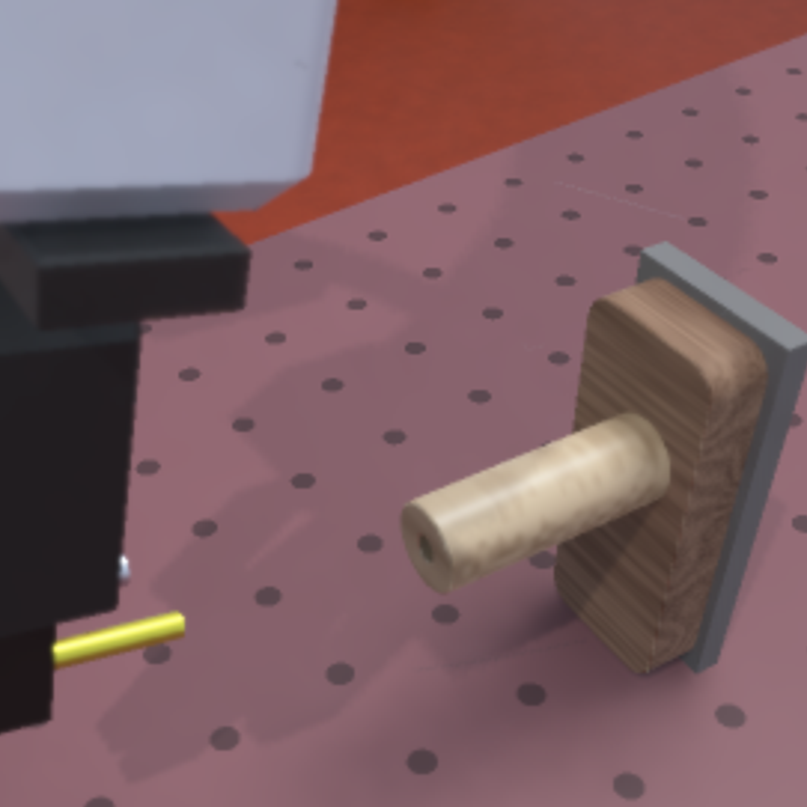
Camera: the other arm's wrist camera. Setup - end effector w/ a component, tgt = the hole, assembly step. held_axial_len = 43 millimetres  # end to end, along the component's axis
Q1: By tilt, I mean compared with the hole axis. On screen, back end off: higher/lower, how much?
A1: Higher, 8°
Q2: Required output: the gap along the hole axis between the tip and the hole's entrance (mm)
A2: 41.0 mm
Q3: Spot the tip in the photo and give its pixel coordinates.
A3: [179, 624]
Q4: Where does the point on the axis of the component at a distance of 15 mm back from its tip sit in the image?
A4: [92, 646]
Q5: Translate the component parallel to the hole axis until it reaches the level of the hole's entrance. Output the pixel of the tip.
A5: [392, 535]
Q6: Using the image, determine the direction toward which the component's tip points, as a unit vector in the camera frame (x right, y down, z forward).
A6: [0.83, -0.22, 0.50]
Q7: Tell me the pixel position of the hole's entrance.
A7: [424, 549]
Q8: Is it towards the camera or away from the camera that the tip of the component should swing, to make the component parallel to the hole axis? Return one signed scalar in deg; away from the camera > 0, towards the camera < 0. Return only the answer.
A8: -11
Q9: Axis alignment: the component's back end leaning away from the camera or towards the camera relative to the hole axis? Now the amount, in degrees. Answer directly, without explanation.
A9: Towards, 11°
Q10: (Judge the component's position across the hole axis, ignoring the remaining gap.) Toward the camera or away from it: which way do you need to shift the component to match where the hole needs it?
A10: Toward
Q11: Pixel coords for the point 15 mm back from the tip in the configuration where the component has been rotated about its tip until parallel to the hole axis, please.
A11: [93, 660]
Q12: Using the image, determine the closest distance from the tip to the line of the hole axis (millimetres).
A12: 12.0 mm
